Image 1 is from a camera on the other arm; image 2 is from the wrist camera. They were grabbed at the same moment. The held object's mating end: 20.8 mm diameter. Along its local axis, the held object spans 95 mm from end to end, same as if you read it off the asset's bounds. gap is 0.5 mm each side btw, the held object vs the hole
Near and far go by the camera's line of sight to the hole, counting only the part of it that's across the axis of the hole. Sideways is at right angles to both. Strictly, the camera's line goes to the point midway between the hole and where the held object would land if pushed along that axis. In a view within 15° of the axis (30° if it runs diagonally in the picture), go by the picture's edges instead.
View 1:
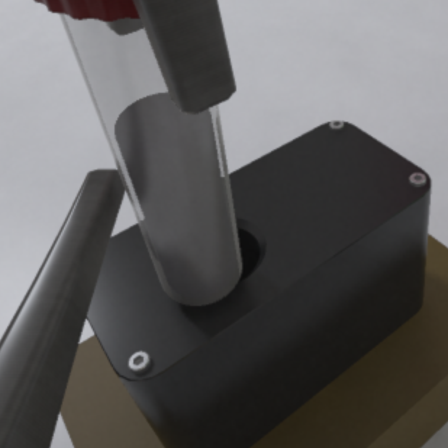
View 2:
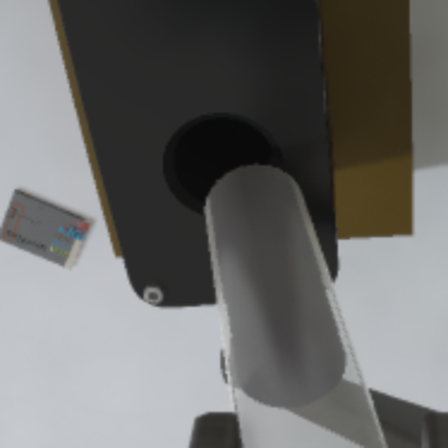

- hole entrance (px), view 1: [220, 251]
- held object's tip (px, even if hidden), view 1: [201, 270]
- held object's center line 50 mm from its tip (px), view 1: [166, 132]
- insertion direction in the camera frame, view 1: [0.08, 0.76, 0.65]
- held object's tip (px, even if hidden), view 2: [253, 206]
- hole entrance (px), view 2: [223, 167]
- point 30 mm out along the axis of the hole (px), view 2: [208, 246]
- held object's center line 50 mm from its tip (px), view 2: [289, 358]
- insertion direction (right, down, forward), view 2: [0.01, -0.72, 0.70]
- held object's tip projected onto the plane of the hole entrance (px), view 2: [254, 197]
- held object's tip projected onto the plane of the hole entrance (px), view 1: [204, 279]

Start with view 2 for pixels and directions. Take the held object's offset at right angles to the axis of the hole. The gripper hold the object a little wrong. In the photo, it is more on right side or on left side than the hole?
Right side

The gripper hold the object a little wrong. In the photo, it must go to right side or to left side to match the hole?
Left side

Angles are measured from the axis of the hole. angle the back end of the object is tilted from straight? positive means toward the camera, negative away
+3°

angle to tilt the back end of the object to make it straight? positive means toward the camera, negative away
-3°

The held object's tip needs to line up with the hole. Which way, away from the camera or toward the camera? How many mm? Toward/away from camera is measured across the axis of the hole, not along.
toward, 6.1 mm

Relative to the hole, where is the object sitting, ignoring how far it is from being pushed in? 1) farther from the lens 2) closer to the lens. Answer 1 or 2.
1

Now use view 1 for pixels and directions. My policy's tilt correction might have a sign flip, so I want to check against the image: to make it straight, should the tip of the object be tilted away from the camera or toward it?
The tip should be tilted toward the camera.

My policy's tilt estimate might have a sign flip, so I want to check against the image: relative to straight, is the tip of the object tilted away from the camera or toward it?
The tip is tilted away from the camera.
